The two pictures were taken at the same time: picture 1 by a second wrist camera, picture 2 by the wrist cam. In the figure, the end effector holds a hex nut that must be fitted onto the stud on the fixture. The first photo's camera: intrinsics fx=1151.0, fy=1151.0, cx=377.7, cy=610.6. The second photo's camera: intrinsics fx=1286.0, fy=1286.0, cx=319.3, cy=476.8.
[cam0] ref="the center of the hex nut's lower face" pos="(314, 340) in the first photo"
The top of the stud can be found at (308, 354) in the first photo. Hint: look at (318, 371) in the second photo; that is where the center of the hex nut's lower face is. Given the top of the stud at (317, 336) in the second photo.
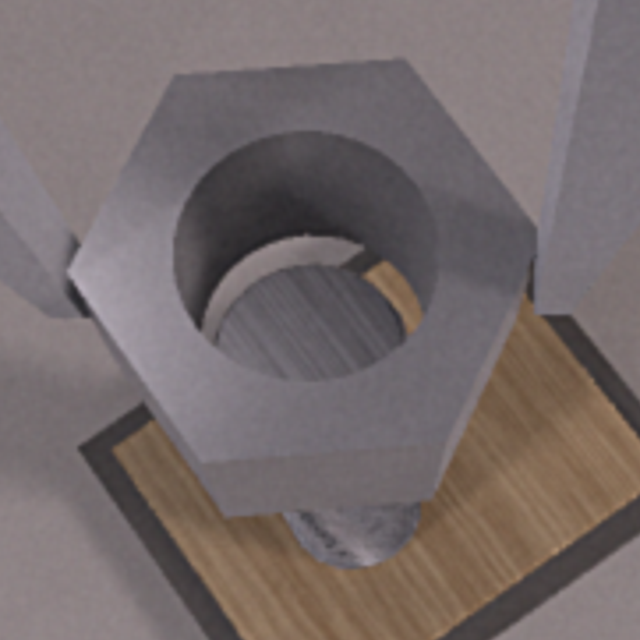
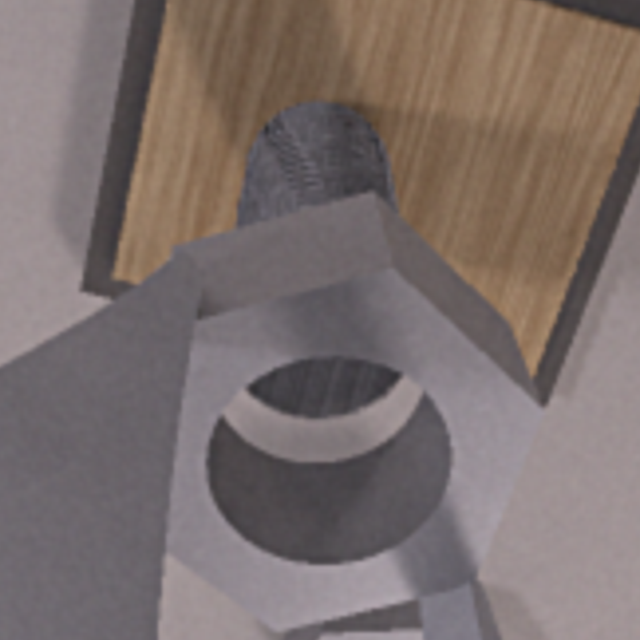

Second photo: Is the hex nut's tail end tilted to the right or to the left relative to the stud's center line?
right

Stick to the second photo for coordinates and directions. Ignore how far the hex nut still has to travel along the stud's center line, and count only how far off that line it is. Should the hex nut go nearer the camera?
Yes

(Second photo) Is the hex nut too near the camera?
No

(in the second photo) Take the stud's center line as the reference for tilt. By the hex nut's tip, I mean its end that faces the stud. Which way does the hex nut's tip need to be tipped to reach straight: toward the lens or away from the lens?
Away from the lens, by 3°.
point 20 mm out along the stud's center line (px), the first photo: (284, 277)
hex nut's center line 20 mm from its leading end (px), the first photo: (307, 255)
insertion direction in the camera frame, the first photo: [0.06, 0.16, 0.99]
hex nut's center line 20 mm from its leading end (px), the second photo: (329, 464)
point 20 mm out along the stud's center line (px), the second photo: (317, 411)
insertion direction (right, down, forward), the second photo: [0.00, -0.49, 0.87]
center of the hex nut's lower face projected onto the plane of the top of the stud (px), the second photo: (318, 348)
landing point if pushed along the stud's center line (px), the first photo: (320, 362)
